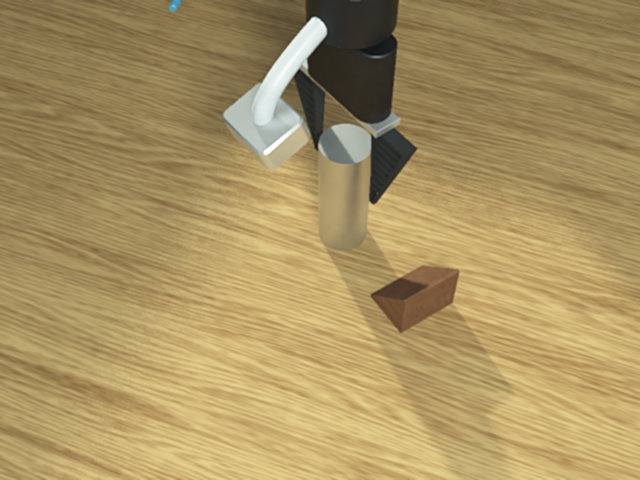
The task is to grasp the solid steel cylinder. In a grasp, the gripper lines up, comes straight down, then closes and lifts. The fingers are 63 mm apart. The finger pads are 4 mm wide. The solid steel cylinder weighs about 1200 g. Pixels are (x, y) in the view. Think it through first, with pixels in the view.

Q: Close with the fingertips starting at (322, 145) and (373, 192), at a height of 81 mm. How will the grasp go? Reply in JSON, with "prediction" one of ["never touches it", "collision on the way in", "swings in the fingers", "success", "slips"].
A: Way in: clear.
The fingers overlap it by 30 mm from their tips.
Width at the pads: 41 mm
Once gripped, the pads press on it head-on.
Weight: about 1200 g
Center of mass: (344, 190), 2 mm horizontally from the middle of where it's gripped
The pads can hold that.
Answer: {"prediction": "success"}
